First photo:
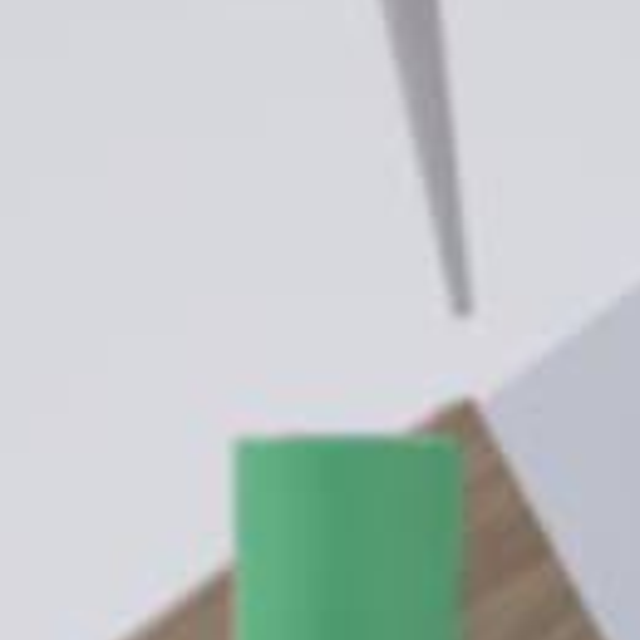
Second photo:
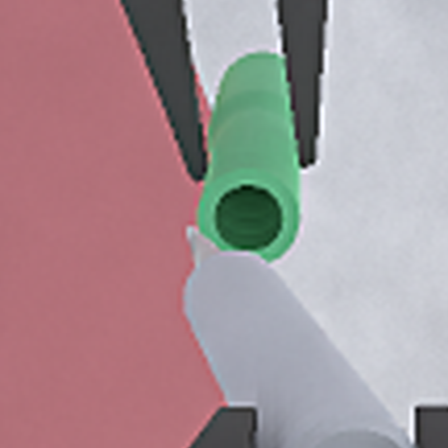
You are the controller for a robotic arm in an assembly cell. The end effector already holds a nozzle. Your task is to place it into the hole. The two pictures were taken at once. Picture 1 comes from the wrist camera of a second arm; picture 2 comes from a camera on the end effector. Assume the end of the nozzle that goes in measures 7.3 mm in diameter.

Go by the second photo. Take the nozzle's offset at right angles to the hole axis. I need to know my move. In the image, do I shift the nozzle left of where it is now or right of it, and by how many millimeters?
Right of it, 8.4 mm
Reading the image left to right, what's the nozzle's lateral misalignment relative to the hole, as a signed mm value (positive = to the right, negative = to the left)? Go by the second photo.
-8.4 mm
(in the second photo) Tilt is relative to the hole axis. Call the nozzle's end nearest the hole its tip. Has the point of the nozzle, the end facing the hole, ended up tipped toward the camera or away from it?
Away from it
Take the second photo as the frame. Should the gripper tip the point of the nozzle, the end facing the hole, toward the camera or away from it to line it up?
Toward the camera
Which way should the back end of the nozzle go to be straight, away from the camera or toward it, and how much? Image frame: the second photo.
Away from the camera, 7 degrees.
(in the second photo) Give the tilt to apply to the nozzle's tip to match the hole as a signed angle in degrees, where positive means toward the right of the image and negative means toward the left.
+9°
